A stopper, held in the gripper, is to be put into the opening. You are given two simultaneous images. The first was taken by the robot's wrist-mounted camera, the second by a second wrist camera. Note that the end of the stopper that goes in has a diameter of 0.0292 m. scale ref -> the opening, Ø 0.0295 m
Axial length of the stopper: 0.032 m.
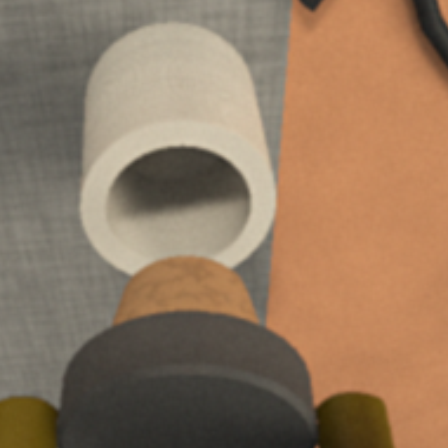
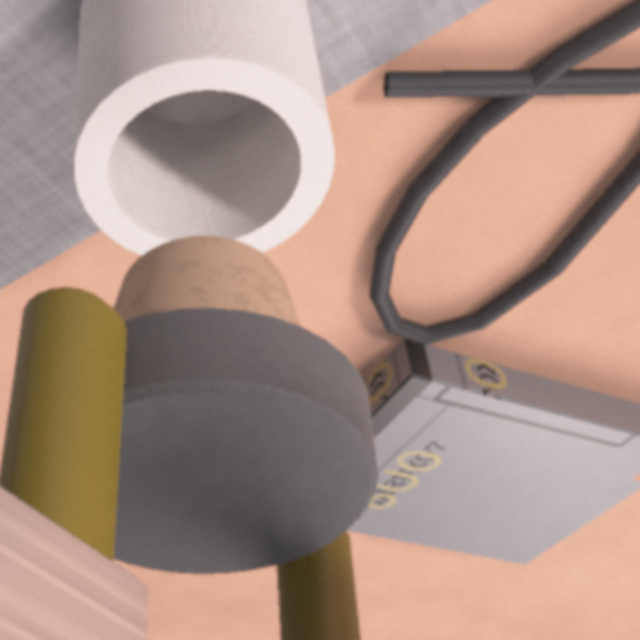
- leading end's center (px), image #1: (185, 303)
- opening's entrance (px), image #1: (178, 210)
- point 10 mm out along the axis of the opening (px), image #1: (181, 243)
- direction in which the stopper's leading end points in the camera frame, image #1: [0.01, -0.81, 0.59]
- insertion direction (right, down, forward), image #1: [-0.04, -0.79, 0.61]
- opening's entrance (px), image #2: (204, 173)
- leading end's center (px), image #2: (203, 298)
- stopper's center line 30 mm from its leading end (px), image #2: (204, 480)
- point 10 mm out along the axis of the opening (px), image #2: (207, 219)
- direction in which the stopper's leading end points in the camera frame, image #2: [0.01, -0.81, 0.59]
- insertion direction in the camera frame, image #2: [-0.04, -0.82, 0.57]
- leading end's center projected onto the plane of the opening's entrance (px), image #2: (195, 177)
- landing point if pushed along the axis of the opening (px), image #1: (177, 217)
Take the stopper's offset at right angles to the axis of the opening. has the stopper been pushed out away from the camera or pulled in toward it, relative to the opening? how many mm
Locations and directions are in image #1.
pushed out away from the camera, 1.6 mm
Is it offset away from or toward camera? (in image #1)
Away
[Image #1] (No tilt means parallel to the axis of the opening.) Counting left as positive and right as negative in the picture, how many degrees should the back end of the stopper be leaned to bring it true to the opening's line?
-3°
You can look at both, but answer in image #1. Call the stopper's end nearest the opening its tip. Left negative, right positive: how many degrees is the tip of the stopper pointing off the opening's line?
3°
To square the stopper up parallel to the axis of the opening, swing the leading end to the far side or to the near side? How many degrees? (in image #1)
far side, 1°
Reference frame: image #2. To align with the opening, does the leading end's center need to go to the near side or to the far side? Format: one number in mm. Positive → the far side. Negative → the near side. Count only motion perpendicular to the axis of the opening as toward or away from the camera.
-0.7
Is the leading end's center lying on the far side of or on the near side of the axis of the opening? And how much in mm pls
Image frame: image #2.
far side, 0.7 mm
